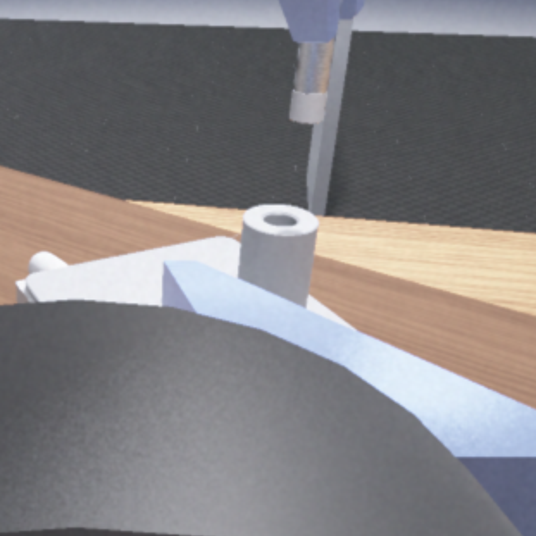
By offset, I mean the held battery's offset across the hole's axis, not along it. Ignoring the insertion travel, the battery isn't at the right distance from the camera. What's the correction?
Bring it closer to the camera.
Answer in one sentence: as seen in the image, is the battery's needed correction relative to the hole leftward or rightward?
Its needed correction is leftward.
